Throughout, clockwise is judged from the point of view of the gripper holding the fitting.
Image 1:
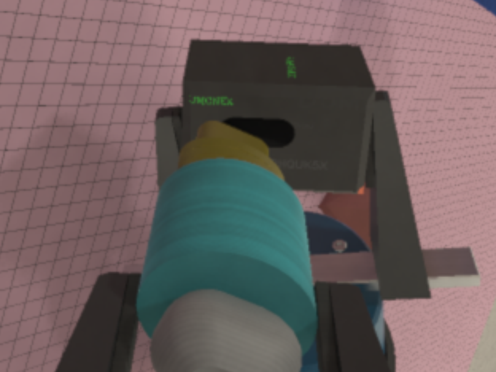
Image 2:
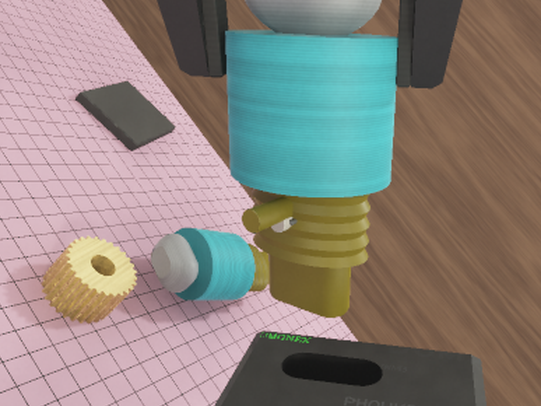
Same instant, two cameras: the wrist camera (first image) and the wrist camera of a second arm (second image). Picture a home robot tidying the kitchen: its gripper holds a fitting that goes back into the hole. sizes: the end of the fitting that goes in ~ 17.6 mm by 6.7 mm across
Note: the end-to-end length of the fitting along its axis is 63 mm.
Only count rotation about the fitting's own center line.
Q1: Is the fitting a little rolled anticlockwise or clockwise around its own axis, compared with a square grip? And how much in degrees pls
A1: 24° clockwise
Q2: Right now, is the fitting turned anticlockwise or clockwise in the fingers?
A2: clockwise
